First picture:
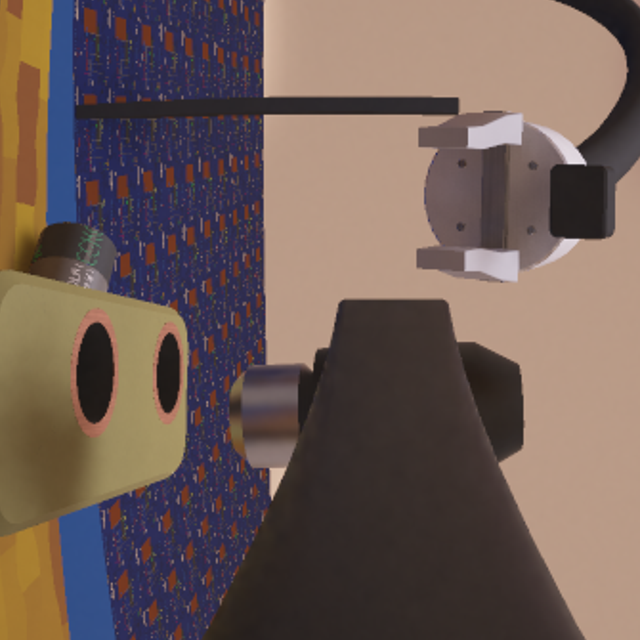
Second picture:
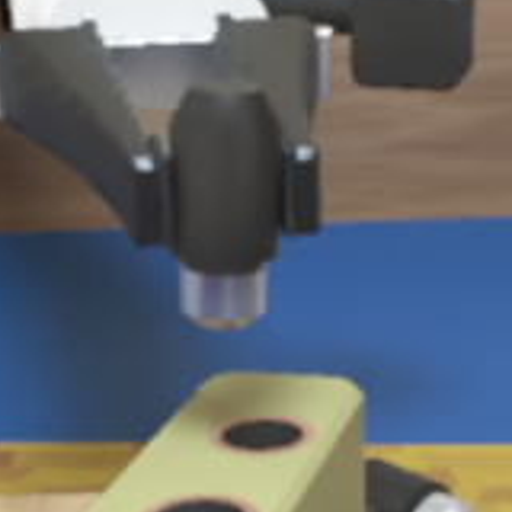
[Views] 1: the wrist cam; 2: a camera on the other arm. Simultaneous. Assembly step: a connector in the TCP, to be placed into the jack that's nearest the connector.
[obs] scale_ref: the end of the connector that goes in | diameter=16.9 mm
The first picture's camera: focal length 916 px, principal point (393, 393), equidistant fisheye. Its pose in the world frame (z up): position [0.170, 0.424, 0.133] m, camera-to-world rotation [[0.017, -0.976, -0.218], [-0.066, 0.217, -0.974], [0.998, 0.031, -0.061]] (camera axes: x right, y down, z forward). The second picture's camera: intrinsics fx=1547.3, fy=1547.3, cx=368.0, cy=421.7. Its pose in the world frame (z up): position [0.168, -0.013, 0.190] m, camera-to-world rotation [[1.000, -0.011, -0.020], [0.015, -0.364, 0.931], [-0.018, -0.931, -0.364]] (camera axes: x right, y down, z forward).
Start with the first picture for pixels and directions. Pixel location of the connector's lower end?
(237, 417)
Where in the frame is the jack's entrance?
(96, 372)
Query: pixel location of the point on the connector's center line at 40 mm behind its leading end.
(482, 408)
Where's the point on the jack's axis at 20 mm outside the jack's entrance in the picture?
(208, 376)
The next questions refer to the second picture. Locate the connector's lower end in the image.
(223, 319)
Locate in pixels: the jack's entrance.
(262, 435)
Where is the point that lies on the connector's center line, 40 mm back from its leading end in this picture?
(225, 118)
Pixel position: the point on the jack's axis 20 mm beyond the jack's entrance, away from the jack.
(258, 342)
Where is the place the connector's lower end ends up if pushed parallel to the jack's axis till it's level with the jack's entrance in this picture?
(229, 434)
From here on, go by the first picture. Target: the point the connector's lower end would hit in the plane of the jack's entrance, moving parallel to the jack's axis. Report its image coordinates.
(97, 412)
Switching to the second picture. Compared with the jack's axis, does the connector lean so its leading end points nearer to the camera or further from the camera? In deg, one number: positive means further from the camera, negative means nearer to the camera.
2
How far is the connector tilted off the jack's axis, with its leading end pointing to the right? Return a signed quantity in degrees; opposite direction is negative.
-4
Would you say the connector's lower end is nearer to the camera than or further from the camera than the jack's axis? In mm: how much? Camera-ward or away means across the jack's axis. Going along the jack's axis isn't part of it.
further, 1.0 mm
